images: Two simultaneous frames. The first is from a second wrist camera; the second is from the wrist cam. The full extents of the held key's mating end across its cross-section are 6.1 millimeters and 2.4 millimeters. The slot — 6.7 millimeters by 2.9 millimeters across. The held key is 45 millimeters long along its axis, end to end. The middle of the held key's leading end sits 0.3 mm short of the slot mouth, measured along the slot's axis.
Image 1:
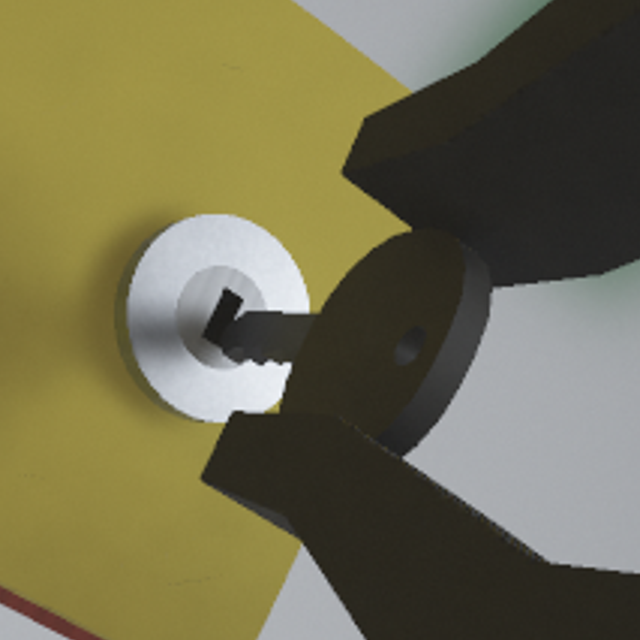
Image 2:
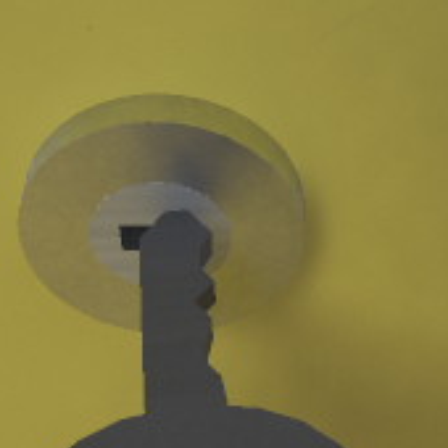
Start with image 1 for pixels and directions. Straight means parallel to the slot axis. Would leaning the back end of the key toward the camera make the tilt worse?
Yes

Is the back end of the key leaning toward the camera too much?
Yes

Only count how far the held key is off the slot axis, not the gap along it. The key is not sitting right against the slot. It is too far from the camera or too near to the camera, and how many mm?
Too far from the camera, by 1 mm.

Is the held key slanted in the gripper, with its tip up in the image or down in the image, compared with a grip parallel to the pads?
up

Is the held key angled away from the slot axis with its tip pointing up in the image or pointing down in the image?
up

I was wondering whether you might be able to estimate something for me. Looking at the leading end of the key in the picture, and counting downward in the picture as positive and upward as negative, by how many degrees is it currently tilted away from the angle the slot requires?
-4°
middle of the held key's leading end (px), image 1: (231, 338)
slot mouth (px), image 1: (222, 317)
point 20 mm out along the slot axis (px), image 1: (313, 304)
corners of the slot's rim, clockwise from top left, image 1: (224, 286), (243, 299), (220, 348), (201, 336)
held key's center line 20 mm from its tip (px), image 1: (312, 345)
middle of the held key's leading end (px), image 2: (176, 221)
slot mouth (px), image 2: (159, 237)
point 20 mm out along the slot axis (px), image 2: (139, 423)
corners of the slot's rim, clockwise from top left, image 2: (118, 225), (198, 223), (200, 249), (122, 250)
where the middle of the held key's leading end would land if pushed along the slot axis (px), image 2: (177, 219)
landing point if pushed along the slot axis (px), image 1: (230, 338)

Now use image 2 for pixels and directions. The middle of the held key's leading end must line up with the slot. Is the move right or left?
left

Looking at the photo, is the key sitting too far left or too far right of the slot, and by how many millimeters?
Too far right, 1 mm
